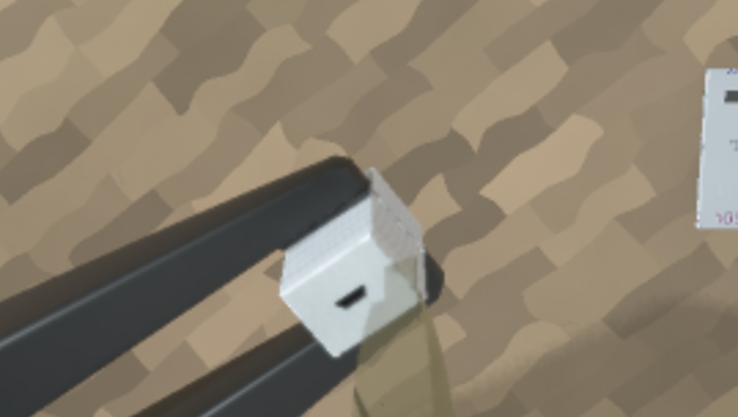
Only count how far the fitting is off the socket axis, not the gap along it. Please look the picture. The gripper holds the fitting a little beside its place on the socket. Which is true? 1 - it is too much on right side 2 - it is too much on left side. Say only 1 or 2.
1

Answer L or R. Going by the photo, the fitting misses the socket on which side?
R

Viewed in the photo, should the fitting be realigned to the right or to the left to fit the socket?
Left

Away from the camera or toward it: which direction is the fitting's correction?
Away from the camera.

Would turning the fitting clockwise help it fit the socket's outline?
No.

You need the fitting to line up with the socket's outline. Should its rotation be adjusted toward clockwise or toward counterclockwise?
It should be adjusted toward counterclockwise.
